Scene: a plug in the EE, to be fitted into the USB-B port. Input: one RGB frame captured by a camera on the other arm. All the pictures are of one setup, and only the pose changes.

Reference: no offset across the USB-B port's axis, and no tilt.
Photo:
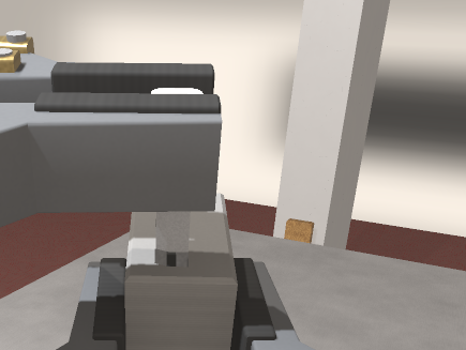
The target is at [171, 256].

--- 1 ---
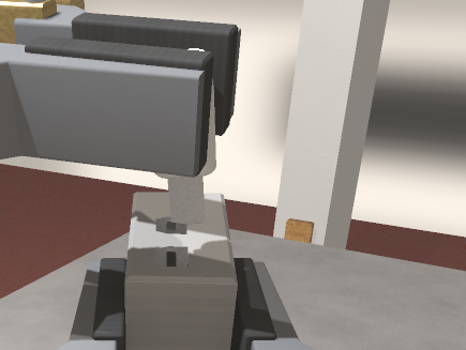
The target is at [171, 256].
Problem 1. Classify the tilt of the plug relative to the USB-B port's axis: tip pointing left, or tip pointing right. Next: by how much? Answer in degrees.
6° right

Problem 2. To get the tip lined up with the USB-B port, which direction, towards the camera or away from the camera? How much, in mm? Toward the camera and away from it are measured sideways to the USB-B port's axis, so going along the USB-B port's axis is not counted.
0.8 mm away

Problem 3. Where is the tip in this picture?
[188, 215]

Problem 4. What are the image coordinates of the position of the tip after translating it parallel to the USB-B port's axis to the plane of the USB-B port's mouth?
[185, 258]

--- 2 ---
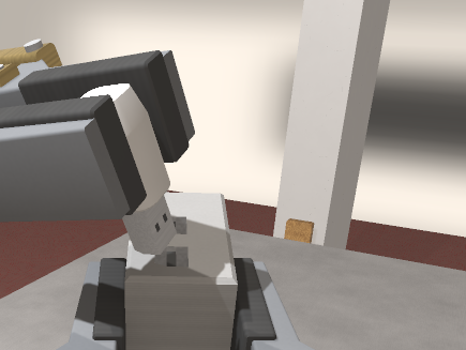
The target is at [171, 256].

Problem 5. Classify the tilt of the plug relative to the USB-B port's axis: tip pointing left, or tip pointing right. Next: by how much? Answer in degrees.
18° right

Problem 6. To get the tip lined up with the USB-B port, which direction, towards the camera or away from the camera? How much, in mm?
6.3 mm away

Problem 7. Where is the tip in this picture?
[154, 243]

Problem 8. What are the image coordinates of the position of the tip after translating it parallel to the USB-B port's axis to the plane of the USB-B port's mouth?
[154, 271]

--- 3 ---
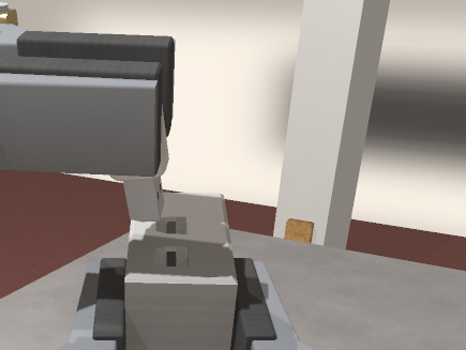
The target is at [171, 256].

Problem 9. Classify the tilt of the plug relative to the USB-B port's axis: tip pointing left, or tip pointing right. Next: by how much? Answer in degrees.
8° right

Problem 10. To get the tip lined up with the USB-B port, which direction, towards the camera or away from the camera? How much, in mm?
8.5 mm towards

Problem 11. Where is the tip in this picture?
[147, 213]

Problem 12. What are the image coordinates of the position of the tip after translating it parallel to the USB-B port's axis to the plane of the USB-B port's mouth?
[147, 236]
